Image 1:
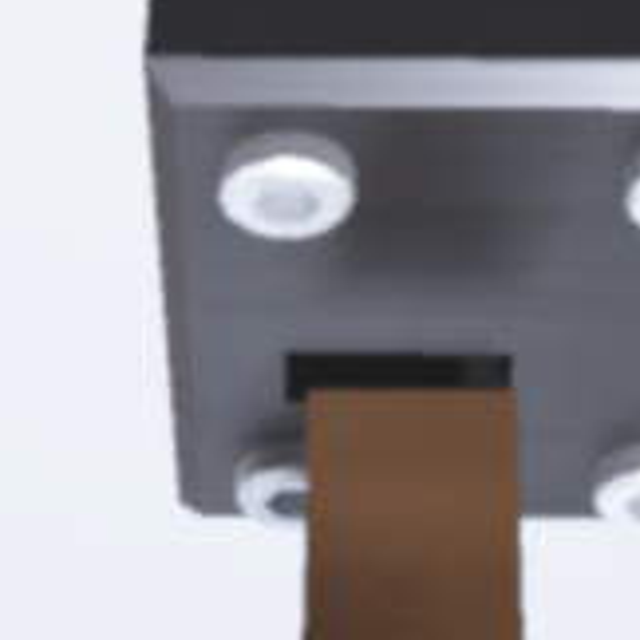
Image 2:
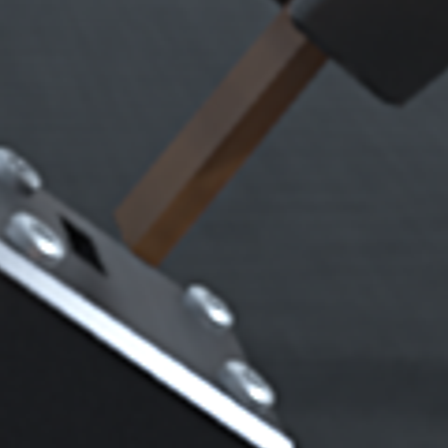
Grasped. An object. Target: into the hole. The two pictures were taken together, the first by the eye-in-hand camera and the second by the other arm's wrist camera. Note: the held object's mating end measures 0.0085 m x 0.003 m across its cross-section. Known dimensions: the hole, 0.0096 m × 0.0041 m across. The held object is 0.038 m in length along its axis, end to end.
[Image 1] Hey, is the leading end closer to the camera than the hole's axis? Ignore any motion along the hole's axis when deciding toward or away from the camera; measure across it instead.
Yes
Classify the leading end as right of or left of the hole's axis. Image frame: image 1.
Right
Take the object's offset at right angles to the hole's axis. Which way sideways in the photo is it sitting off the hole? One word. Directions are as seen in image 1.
right
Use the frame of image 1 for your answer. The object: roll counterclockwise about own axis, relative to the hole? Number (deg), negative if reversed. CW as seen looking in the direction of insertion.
1
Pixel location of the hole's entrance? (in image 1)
[398, 378]
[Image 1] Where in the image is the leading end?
[413, 403]
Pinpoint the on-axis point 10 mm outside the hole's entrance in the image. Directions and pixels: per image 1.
[396, 618]
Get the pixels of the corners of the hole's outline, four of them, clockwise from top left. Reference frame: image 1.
[283, 351], [513, 353], [510, 404], [285, 402]
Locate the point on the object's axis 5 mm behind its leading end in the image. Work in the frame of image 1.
[413, 524]
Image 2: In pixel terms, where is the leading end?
[132, 242]
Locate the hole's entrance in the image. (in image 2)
[82, 244]
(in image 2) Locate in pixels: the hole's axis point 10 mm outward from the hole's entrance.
[153, 159]
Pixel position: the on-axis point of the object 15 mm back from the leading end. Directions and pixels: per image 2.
[239, 113]
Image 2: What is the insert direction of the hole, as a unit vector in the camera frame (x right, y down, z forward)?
[-0.63, 0.77, 0.08]
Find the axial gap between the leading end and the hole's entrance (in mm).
2.9
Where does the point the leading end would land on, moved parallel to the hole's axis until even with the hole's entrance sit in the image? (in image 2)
[111, 267]
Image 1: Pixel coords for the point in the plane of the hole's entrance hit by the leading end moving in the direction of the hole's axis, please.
[413, 336]
